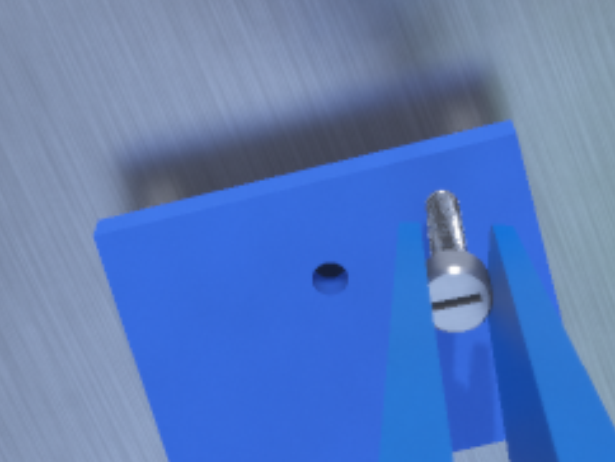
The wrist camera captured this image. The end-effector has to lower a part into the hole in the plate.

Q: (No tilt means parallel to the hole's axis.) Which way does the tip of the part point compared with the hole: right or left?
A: Right

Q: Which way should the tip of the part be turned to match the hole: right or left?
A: Left

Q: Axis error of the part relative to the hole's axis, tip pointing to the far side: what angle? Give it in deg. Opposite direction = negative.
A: -1

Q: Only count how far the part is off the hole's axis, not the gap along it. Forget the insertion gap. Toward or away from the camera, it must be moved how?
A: Away from the camera
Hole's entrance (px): (330, 279)
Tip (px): (442, 204)
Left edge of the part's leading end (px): (425, 206)
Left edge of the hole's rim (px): (312, 281)
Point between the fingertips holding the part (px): (452, 259)
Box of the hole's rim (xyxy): [312, 262, 348, 295]
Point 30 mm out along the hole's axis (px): (336, 447)
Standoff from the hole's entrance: 3 mm
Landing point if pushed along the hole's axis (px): (438, 190)
